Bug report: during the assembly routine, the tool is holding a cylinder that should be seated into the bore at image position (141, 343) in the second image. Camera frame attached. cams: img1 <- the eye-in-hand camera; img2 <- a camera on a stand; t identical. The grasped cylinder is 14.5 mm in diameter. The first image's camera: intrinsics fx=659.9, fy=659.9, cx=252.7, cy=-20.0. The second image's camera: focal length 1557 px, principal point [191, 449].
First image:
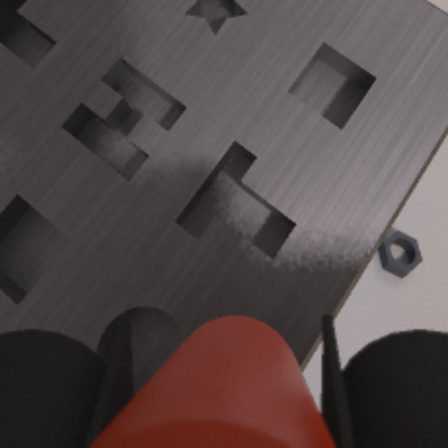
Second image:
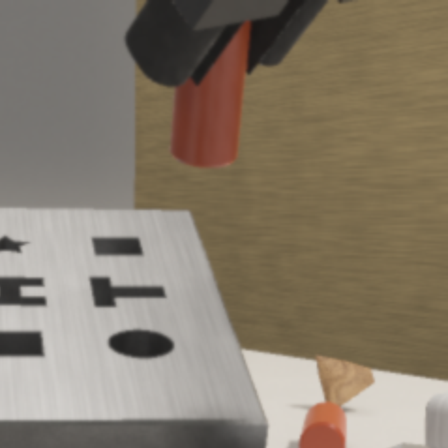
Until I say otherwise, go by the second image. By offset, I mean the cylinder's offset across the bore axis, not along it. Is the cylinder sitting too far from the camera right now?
Yes
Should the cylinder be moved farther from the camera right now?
No
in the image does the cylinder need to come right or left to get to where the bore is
left
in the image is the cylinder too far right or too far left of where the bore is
too far right
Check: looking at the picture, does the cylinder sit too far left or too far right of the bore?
Too far right
